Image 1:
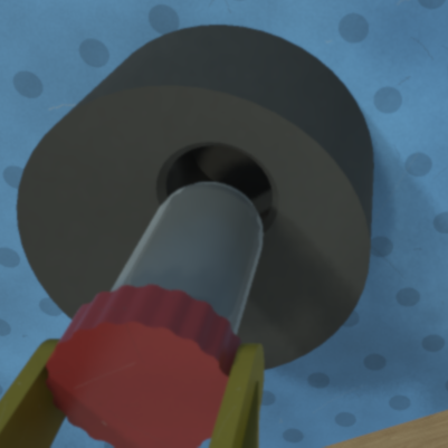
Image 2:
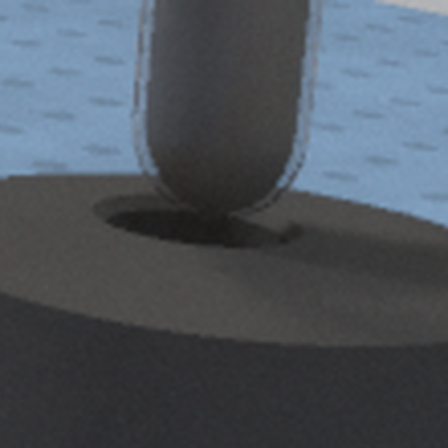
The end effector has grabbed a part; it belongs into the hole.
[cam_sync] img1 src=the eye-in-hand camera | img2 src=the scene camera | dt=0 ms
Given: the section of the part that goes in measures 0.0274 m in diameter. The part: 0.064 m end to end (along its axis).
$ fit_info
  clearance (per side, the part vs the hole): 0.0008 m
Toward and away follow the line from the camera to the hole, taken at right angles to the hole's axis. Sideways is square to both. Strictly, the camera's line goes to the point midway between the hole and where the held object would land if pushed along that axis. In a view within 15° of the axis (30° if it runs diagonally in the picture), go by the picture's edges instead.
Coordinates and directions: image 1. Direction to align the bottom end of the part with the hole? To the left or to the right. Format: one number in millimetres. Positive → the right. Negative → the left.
-1.7

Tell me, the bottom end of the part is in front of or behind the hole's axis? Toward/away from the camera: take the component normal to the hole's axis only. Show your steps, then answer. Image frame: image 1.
Image 1: tip at (220, 208), hole at (217, 196)
Image 2: tip at (212, 215), hole at (197, 220)
Let g be the gap along the axis, d the offset away from image 1's camera, and s the offset to the right in image 1
s ≈ 1.7 mm
In image 1 it looks 2.5 mm out along the axis: 0.56 g + 0.83 d - 0.01 s = 2.5
In image 2 it looks 0.9 mm out along the axis: 0.97 g - 0.22 d + 0.06 s = 0.9
Solving: g = 1.3 mm, d = 2.1 mm
=> behind

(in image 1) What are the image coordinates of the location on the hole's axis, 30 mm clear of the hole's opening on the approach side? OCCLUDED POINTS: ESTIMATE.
(187, 263)

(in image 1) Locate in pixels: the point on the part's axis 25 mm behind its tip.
(196, 263)

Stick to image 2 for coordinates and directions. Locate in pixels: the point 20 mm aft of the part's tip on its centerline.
(224, 84)

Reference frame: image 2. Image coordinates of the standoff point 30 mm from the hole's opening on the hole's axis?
(215, 22)

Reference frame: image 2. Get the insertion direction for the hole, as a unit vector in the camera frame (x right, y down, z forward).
[-0.13, 0.89, 0.44]

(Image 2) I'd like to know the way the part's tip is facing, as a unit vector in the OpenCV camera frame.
[-0.13, 0.89, 0.44]

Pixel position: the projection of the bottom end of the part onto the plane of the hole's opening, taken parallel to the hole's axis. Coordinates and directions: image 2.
(211, 224)

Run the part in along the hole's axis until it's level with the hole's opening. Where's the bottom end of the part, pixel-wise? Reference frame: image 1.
(221, 205)

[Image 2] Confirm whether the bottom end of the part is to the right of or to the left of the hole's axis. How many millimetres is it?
2.2 mm right

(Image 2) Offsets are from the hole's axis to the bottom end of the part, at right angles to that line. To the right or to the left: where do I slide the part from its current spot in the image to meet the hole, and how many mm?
To the left, 2.2 mm

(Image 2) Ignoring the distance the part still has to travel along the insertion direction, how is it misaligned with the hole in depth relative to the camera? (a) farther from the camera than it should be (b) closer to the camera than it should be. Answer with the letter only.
b

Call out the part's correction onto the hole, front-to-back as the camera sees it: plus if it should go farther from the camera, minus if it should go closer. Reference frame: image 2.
+1.7 mm
